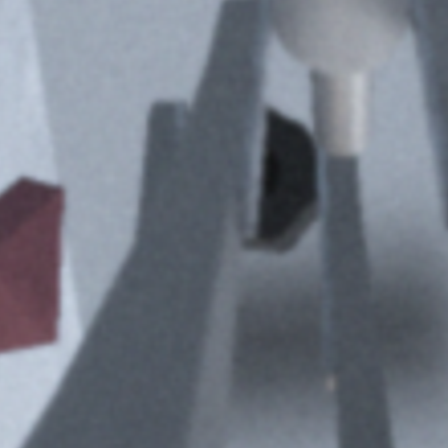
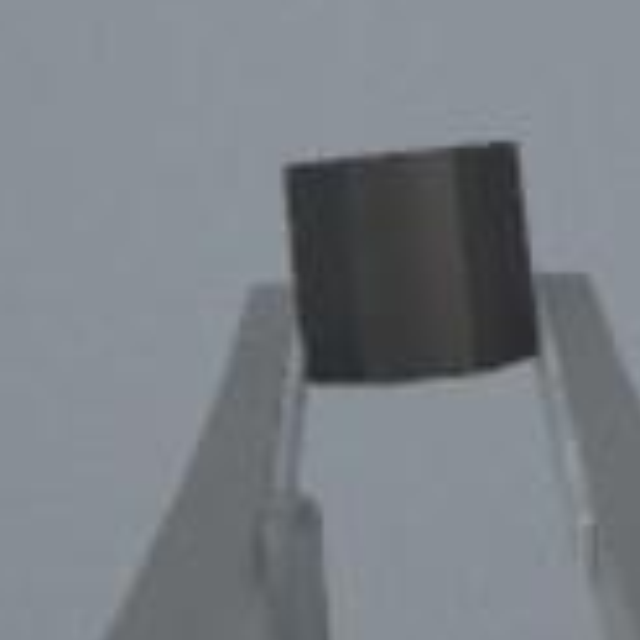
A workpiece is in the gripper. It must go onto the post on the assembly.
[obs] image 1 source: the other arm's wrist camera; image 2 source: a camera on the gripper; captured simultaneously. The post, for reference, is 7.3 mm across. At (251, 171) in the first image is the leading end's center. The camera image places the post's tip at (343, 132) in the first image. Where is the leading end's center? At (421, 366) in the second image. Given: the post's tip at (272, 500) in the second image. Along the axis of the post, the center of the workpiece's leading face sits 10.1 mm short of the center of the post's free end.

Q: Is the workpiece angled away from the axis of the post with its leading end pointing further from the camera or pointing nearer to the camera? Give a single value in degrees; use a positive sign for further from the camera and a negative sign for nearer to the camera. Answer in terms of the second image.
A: -15.2
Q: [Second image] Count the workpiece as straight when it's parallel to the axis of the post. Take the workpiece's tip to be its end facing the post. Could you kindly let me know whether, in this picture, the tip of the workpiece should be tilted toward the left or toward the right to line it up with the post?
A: The tip should be tilted toward the left.
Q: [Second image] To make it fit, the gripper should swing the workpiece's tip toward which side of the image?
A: Left
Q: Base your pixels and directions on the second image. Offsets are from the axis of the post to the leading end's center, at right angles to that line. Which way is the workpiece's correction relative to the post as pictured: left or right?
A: Left
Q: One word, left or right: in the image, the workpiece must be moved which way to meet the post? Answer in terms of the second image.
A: left
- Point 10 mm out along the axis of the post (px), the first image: (343, 166)
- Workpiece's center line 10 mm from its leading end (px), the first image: (260, 182)
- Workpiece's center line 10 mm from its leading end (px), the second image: (407, 233)
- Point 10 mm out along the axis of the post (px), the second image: (263, 376)
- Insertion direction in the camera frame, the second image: [0.05, 0.99, 0.16]
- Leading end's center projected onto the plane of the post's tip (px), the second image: (428, 492)
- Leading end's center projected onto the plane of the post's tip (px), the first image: (246, 136)
